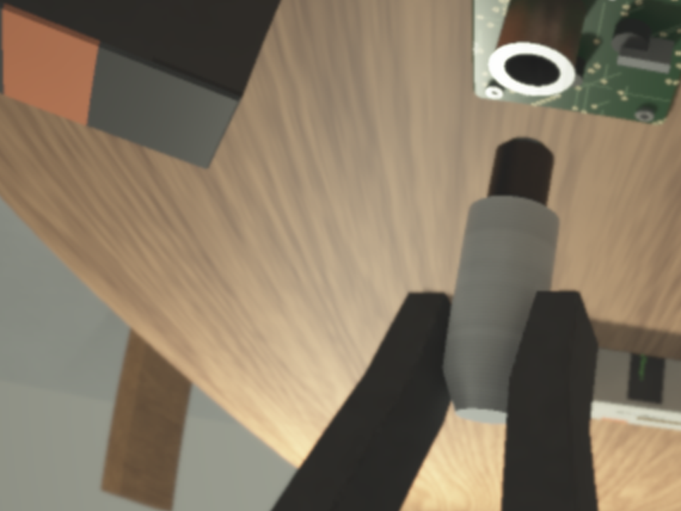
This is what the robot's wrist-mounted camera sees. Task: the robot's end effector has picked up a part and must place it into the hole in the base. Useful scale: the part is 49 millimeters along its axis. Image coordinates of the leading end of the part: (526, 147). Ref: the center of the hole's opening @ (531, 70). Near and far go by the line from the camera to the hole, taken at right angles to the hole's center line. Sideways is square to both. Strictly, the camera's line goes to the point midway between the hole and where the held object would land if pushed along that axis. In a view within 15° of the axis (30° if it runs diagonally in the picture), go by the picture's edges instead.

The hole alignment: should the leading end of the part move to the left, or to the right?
left

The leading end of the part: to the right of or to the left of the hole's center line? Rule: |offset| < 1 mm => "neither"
right

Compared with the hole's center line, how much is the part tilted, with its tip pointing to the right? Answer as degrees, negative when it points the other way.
-1

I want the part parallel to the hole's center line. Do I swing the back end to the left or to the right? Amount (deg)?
1° left
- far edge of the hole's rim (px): (528, 86)
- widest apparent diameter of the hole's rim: 59 px
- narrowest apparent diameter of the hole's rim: 34 px
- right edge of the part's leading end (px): (547, 151)
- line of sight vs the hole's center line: 56°
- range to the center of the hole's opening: 16.9 cm
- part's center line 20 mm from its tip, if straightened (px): (507, 249)
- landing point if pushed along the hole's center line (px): (543, 73)
